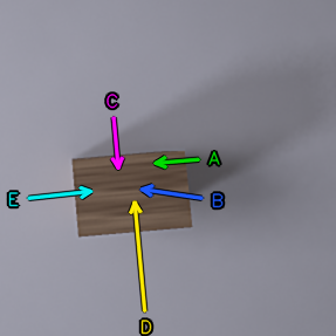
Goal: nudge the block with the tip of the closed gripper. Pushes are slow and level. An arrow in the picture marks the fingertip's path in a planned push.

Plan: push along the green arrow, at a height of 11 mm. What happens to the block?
It slides, and turns counterclockwise by about 20° (seen from above).
